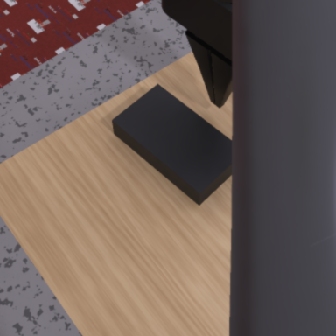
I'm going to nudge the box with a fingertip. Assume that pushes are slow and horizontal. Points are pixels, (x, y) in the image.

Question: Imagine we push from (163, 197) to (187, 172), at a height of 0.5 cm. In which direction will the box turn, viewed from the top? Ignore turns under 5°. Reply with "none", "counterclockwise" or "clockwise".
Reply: counterclockwise
